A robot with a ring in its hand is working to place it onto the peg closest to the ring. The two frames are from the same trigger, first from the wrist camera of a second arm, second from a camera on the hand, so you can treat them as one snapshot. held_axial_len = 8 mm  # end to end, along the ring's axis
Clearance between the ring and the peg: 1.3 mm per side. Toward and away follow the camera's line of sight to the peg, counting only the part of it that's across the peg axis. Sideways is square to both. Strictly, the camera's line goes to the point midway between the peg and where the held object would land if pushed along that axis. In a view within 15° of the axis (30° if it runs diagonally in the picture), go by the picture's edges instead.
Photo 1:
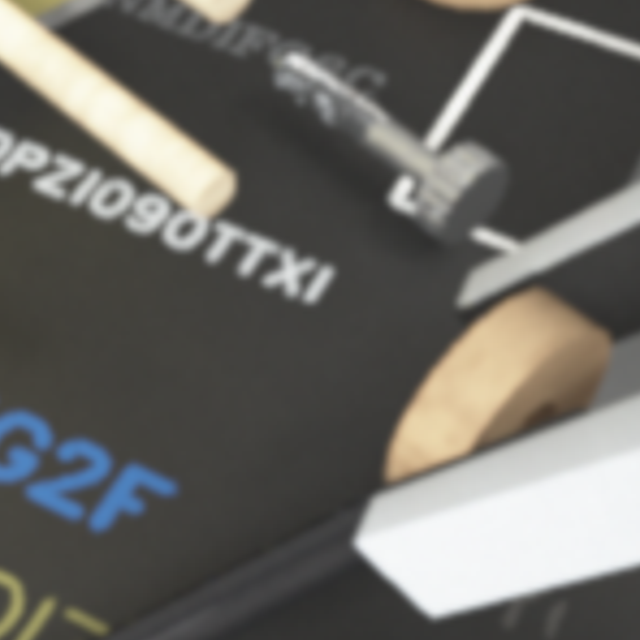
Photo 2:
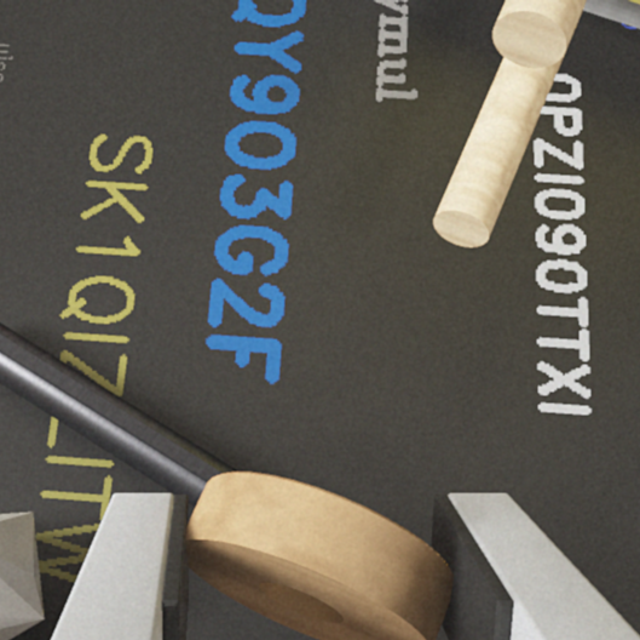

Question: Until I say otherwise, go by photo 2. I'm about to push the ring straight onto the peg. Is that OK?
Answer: Yes. It's lined up and straight, so slide it straight on.
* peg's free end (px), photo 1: [214, 194]
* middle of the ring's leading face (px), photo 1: [471, 393]
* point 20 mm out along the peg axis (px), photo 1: [330, 285]
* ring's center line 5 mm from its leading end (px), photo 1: [507, 420]
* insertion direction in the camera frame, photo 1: [-0.65, -0.52, 0.55]
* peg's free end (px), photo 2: [461, 228]
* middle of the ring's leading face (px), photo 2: [328, 536]
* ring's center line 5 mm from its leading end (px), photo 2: [311, 578]
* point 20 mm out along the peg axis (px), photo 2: [401, 369]
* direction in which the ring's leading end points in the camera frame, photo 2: [0.40, -0.86, 0.31]
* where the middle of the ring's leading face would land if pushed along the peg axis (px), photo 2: [460, 225]
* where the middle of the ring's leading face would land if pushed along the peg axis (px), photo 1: [214, 192]

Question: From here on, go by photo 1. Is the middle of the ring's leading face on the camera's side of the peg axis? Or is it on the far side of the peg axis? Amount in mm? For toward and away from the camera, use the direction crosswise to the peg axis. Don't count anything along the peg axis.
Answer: camera's side, 1 mm

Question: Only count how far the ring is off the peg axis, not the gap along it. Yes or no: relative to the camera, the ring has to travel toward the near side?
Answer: No
